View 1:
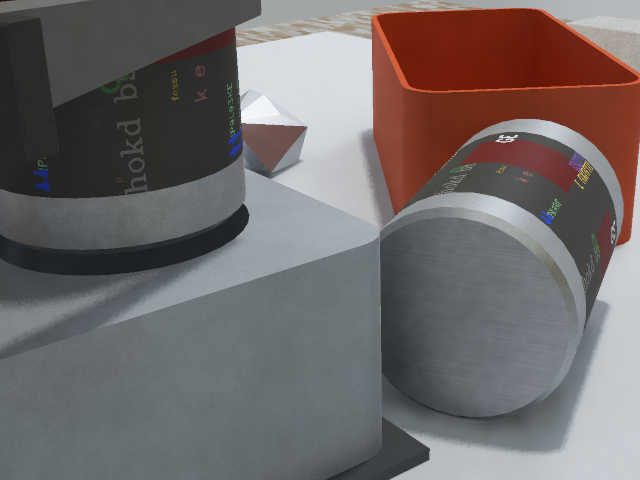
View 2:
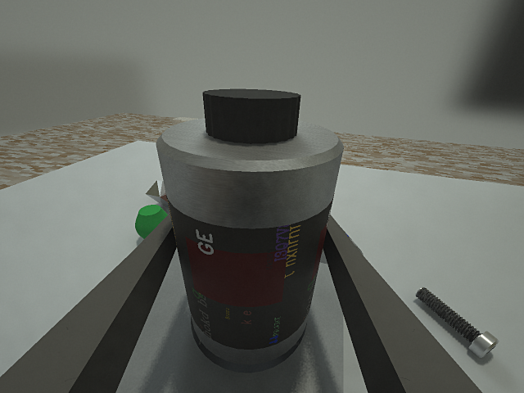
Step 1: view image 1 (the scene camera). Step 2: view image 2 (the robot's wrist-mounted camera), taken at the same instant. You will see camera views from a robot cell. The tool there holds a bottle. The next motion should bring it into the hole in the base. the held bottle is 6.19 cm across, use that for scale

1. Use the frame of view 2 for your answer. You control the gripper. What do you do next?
It's lined up and straight, so guide it straight in.
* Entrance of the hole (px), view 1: (122, 223)
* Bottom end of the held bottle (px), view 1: (121, 208)
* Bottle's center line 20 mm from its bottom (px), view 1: (111, 130)
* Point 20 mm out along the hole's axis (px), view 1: (113, 145)
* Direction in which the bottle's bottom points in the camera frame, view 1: [0.04, 0.93, 0.38]
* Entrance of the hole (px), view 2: (250, 306)
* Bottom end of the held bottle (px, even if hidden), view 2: (250, 302)
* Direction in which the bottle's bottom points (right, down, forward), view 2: [-0.03, 0.87, 0.49]
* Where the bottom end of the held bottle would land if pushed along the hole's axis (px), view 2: (250, 306)
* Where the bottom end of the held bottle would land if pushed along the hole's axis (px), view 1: (123, 223)

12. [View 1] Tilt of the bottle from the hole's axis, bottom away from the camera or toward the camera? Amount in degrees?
0°
